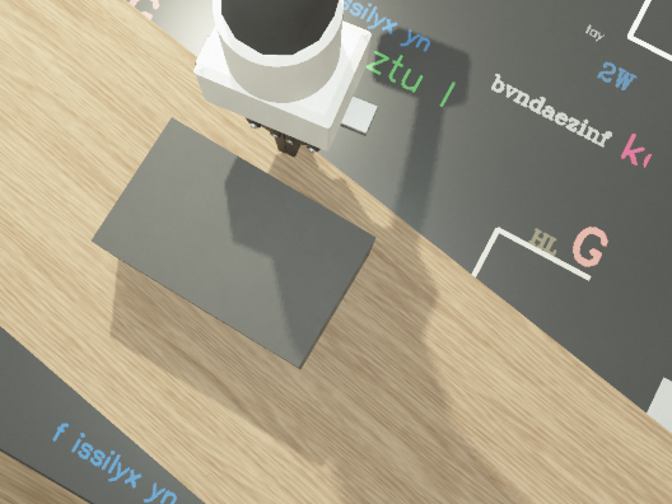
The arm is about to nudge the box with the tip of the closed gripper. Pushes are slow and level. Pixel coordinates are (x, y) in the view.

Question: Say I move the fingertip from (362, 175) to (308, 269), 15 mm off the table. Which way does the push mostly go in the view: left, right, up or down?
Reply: down

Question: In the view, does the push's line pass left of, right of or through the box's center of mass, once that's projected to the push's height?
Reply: Right of it

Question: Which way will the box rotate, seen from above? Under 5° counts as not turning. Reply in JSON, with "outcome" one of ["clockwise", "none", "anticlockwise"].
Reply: {"outcome": "clockwise"}
